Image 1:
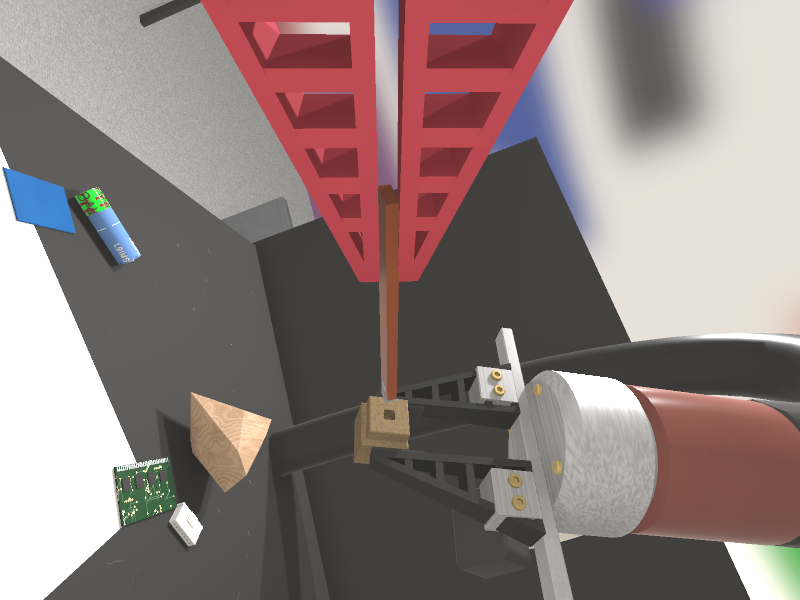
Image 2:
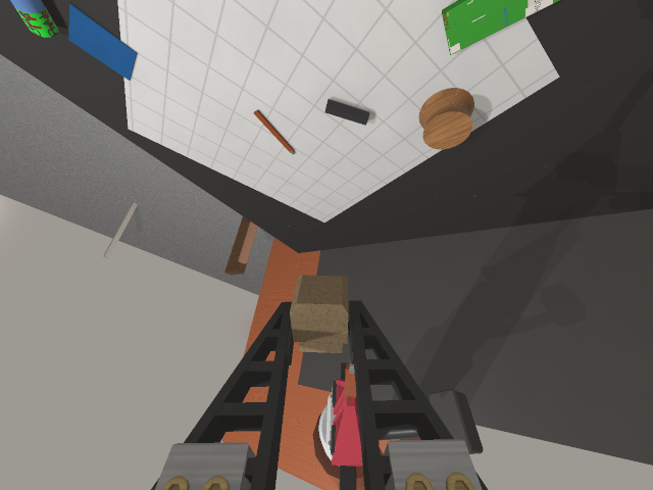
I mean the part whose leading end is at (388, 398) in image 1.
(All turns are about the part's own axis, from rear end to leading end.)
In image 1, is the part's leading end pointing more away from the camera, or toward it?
away

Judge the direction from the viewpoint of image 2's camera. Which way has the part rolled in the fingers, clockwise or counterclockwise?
clockwise
